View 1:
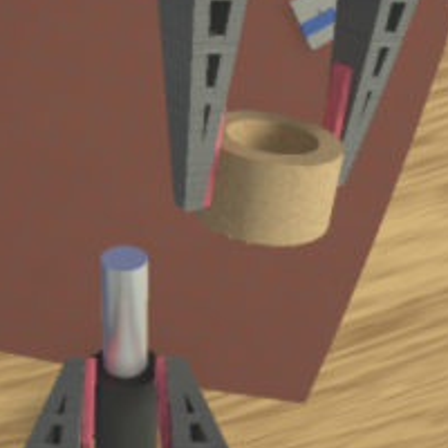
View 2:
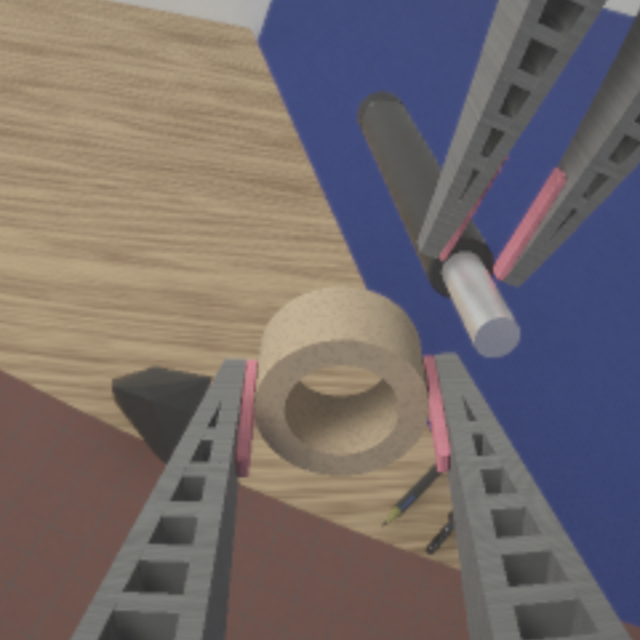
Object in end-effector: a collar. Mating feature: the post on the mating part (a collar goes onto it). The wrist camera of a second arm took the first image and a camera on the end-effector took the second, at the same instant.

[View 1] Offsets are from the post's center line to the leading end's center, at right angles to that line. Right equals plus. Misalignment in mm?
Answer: 28.8 mm

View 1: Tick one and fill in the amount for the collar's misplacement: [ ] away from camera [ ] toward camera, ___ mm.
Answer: Away from camera, 15.6 mm

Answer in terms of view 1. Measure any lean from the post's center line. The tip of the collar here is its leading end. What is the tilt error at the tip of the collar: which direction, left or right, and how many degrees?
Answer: Left, 5.6°

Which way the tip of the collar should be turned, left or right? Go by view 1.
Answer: It should be turned to the right.

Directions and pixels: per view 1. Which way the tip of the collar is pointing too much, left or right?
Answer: It points too much to the left.

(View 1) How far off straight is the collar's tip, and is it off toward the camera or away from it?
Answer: 4.0°, toward the camera

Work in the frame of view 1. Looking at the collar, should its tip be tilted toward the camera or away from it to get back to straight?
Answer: away
